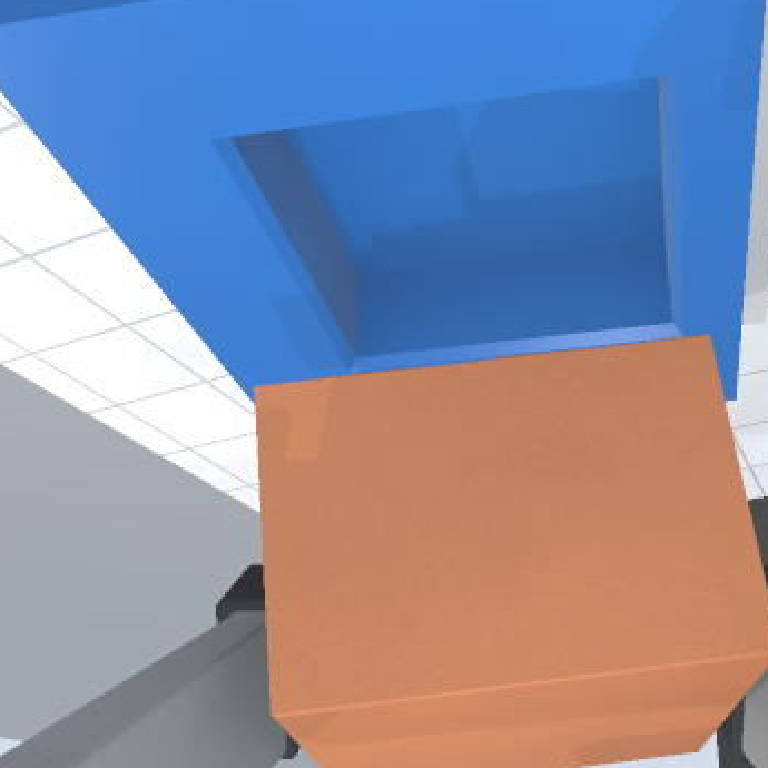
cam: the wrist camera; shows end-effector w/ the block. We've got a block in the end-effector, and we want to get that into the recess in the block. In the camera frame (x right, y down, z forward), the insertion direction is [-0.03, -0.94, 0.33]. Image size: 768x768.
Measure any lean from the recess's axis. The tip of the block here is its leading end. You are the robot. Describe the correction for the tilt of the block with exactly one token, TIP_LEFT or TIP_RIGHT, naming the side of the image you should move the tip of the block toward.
TIP_RIGHT

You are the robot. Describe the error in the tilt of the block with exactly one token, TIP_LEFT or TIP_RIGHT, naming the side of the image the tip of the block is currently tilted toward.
TIP_LEFT

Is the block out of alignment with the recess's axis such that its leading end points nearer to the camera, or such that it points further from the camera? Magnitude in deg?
1.1° further

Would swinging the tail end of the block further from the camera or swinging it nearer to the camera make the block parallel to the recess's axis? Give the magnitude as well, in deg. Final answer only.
1.1° further

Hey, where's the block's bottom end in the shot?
(489, 461)

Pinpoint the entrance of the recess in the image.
(481, 252)

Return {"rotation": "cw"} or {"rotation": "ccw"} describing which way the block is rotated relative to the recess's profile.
{"rotation": "cw"}

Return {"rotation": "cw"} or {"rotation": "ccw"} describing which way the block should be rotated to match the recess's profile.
{"rotation": "ccw"}

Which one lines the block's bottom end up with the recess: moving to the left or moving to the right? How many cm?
0.05 cm left

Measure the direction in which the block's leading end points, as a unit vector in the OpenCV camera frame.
[-0.13, -0.93, 0.35]

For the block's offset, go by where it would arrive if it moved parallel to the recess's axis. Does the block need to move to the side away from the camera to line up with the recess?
Yes

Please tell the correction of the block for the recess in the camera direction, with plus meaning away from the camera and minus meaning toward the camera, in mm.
+1.7 mm

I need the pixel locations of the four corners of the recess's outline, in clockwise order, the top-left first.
(228, 147), (664, 86), (673, 331), (356, 366)

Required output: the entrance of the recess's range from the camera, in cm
18.9 cm

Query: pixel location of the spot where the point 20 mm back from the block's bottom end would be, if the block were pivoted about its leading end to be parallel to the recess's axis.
(491, 583)

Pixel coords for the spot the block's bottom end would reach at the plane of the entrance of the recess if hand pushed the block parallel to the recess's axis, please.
(484, 246)

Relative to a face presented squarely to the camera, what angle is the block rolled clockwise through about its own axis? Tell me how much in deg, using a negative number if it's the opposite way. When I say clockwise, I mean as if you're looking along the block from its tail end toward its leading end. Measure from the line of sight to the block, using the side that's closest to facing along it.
2.1

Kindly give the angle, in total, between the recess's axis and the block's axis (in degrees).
5.9
